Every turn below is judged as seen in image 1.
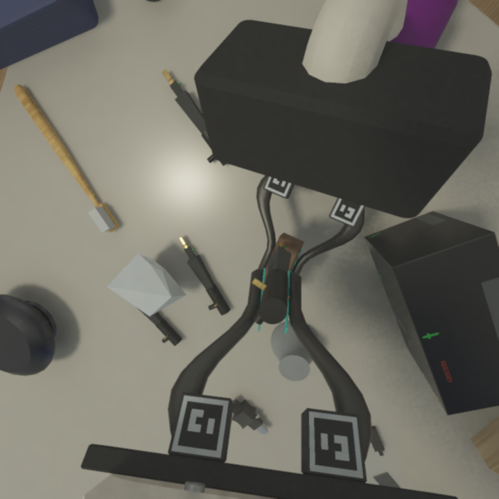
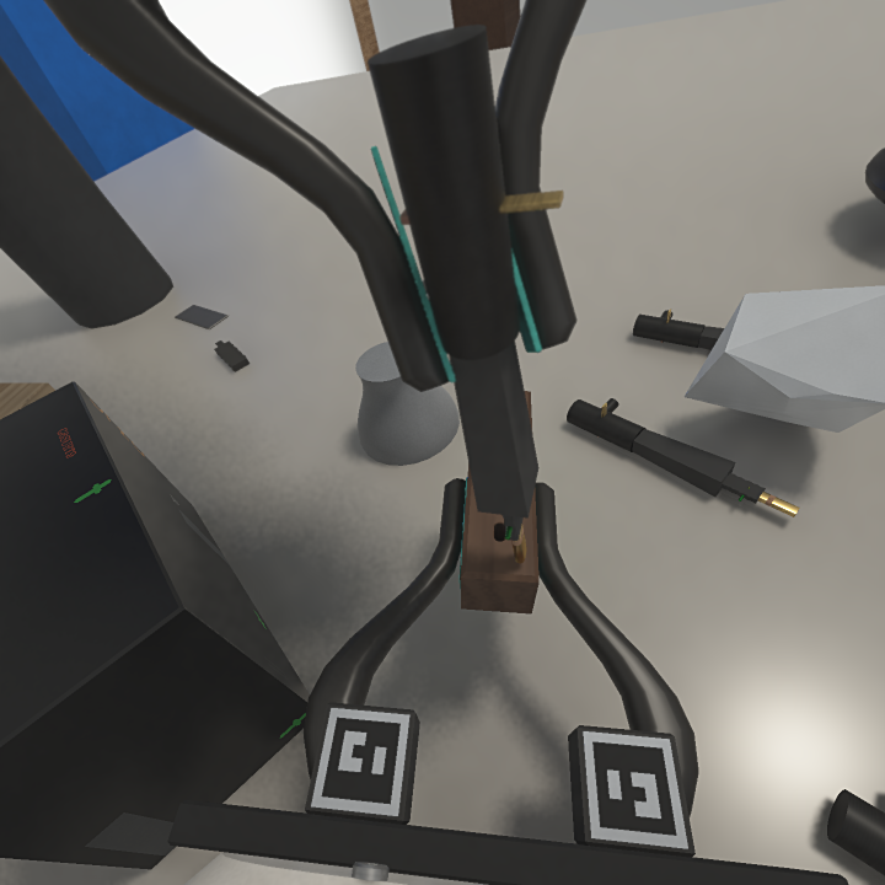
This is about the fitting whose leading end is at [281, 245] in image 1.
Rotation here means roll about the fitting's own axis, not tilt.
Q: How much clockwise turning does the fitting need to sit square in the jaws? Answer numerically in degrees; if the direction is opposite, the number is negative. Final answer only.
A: -29.0
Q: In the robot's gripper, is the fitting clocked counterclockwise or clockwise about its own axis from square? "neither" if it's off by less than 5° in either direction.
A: clockwise
